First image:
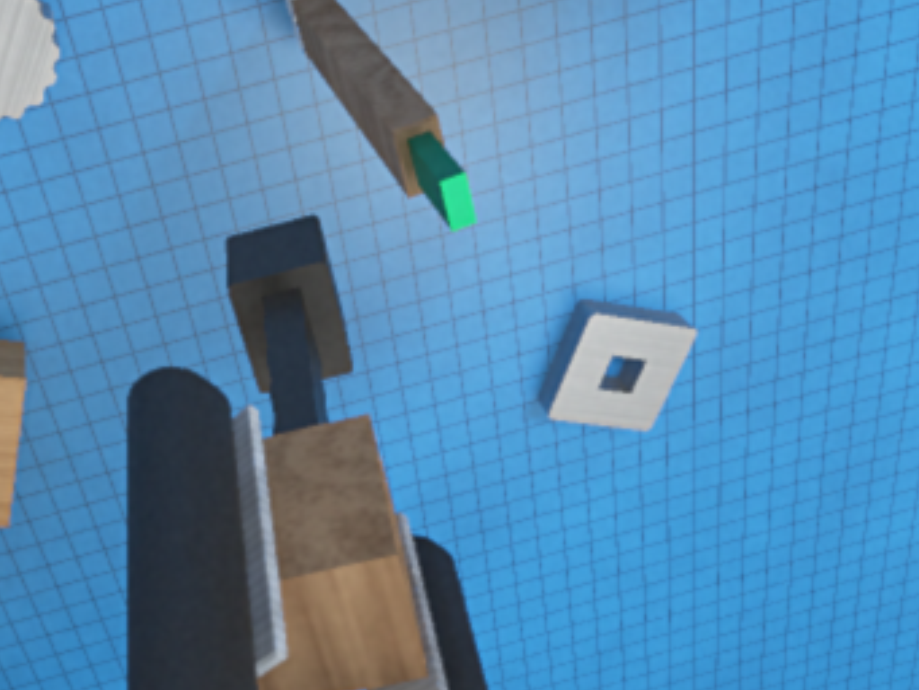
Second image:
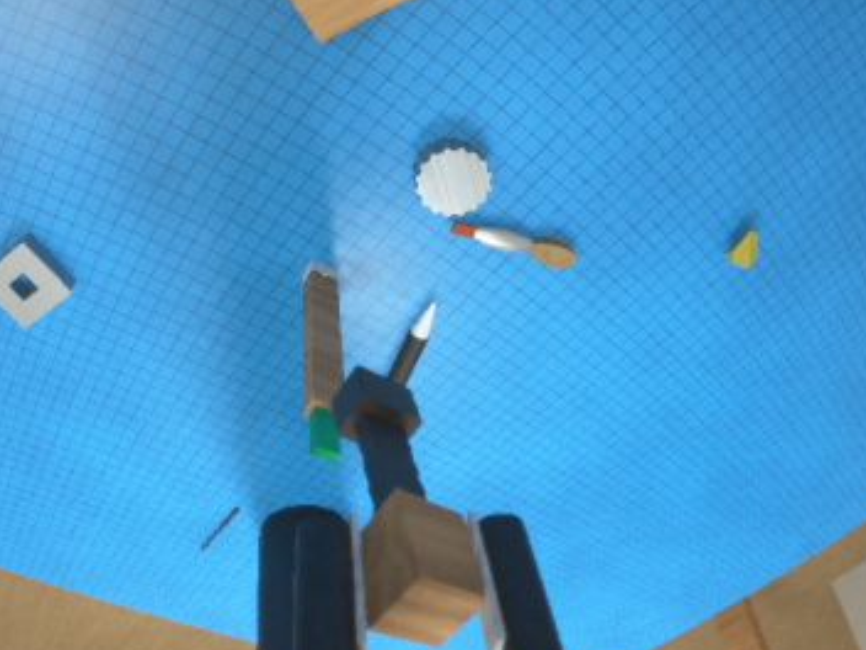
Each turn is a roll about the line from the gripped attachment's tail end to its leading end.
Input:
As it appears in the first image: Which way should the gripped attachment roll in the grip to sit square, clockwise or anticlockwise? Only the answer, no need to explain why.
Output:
anticlockwise
